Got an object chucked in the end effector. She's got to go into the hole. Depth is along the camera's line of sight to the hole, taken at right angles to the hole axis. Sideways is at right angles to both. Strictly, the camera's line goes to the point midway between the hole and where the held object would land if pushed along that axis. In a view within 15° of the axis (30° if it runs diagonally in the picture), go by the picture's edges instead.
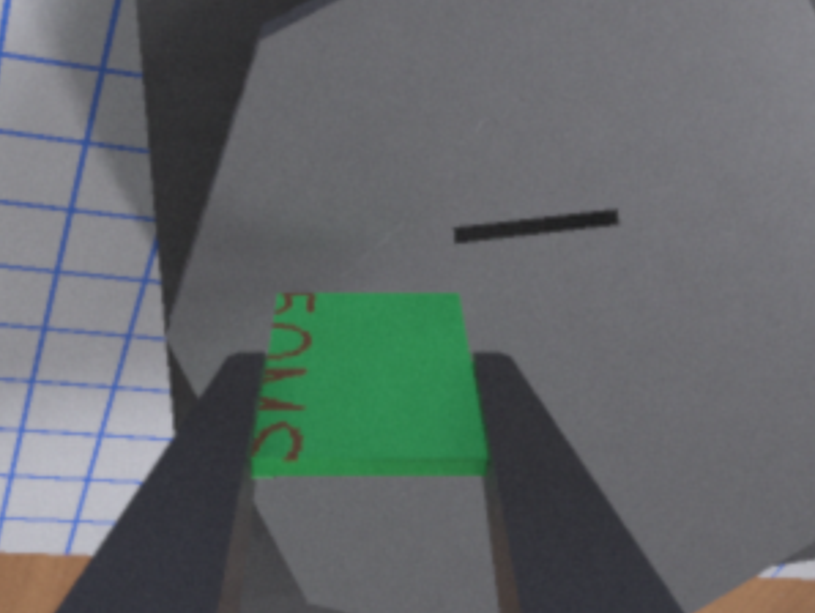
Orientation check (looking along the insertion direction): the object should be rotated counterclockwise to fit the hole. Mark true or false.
True
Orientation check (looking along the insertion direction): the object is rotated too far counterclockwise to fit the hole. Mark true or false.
False
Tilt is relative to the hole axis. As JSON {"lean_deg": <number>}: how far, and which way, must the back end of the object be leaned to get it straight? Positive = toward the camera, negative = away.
{"lean_deg": 6.1}
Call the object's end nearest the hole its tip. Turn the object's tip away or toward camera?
away
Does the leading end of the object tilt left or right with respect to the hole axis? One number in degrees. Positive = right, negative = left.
9.2
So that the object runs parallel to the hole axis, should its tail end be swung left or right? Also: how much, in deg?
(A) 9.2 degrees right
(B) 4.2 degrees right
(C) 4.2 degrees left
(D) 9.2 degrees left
A
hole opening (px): (536, 226)
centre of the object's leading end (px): (368, 299)
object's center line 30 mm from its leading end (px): (369, 455)
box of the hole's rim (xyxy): [453, 208, 619, 244]
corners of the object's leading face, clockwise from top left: (277, 291), (459, 291), (458, 306), (278, 306)
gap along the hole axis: 10 mm
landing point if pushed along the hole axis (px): (361, 273)
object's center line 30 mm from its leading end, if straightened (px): (396, 408)
